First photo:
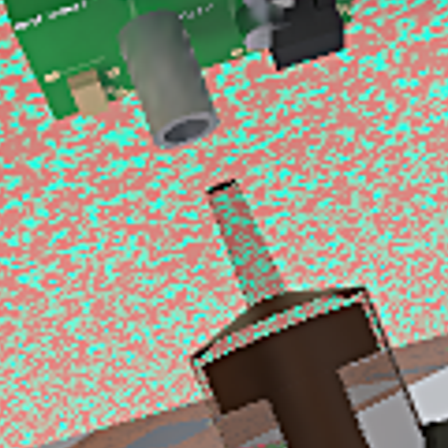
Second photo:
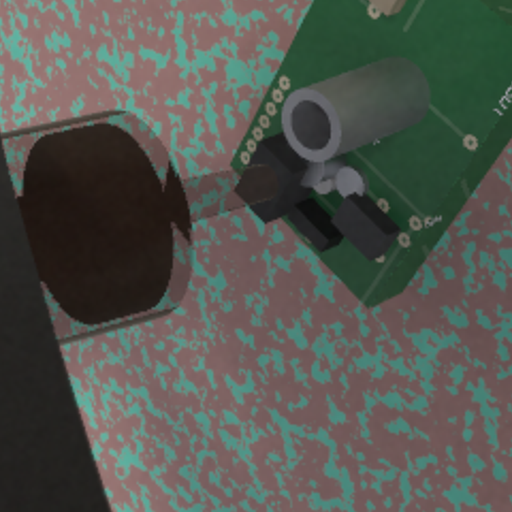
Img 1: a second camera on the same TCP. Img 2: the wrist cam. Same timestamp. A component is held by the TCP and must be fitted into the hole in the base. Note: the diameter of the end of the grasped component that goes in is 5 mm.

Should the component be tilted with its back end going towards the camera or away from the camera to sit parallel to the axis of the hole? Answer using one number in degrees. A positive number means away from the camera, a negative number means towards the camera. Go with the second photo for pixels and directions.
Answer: -7

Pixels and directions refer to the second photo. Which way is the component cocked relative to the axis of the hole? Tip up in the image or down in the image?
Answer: down

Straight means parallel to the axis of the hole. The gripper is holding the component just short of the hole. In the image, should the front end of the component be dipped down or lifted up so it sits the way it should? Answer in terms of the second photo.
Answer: up

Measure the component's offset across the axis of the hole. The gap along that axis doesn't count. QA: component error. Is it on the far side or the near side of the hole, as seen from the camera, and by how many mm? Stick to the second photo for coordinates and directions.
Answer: Near side, 0.8 mm

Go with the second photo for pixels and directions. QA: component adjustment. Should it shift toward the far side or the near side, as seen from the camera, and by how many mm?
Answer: Far side, 0.8 mm
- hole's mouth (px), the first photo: [186, 131]
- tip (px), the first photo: [221, 186]
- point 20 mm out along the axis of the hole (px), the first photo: [238, 273]
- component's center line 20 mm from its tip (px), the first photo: [284, 340]
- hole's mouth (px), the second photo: [310, 125]
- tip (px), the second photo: [266, 181]
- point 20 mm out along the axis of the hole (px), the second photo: [184, 173]
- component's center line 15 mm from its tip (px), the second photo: [152, 209]
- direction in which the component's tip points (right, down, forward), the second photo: [0.90, -0.21, 0.38]
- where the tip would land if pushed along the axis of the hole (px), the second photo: [328, 156]
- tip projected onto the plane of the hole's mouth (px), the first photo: [194, 114]
